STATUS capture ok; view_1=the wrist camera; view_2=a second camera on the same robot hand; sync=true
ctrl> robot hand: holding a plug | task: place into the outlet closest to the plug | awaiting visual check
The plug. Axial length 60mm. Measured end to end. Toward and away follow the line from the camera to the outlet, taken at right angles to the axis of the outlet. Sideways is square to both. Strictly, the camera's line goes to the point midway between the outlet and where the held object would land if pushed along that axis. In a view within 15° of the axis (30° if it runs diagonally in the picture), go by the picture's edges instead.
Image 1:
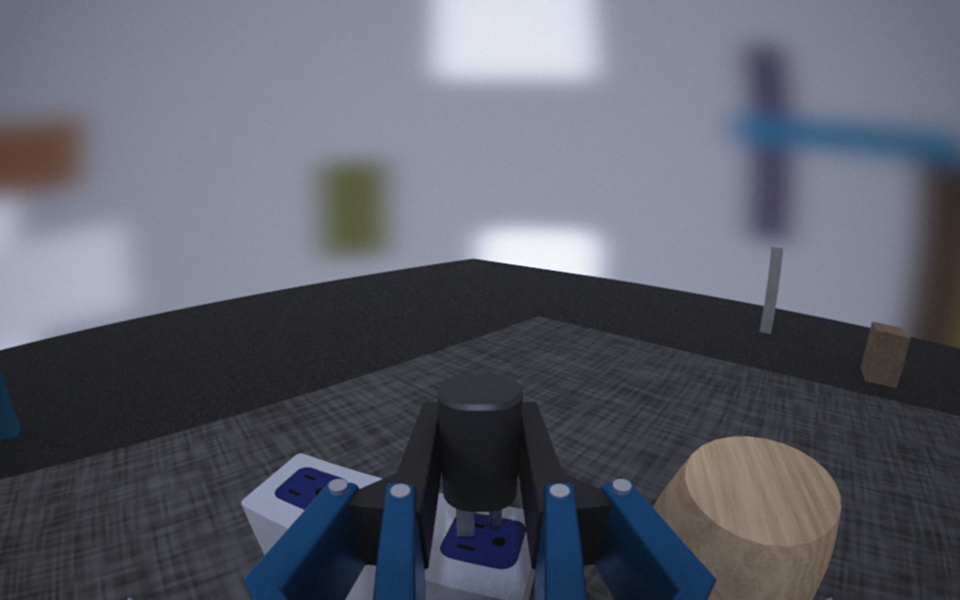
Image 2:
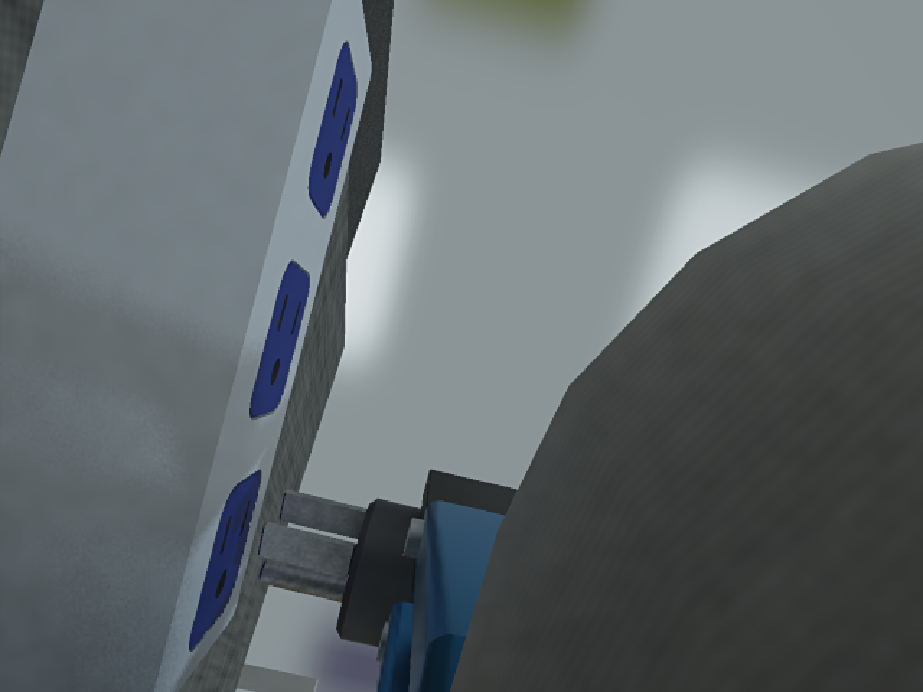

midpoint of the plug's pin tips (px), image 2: [267, 544]
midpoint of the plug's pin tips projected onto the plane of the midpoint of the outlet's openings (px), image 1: [479, 533]
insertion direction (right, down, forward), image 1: [0.00, 0.97, 0.24]
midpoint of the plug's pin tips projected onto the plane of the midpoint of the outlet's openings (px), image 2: [235, 537]
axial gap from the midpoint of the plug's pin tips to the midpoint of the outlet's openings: 6 mm
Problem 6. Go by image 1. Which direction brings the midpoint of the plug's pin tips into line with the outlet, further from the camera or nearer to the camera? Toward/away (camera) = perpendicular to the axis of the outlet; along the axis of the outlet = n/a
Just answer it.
nearer
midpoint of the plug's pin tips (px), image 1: [479, 523]
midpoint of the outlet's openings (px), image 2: [229, 552]
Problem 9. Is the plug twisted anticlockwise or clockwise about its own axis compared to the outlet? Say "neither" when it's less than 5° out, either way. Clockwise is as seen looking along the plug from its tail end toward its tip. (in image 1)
anticlockwise
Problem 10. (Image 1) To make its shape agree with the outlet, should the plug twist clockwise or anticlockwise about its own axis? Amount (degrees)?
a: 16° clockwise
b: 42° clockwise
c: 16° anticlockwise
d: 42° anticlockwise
a
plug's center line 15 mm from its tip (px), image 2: [343, 562]
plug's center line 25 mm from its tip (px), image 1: [479, 475]
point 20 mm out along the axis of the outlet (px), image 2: [333, 575]
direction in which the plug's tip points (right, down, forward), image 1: [0.00, 0.96, 0.27]
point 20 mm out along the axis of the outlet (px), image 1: [484, 503]
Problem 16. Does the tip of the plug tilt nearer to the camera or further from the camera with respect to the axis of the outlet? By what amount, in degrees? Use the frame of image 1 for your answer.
1° further
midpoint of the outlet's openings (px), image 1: [484, 538]
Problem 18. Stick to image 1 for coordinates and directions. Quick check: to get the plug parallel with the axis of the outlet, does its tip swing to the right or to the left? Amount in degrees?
0°
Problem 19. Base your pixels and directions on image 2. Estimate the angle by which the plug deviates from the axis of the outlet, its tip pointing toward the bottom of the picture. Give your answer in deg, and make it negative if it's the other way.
-1
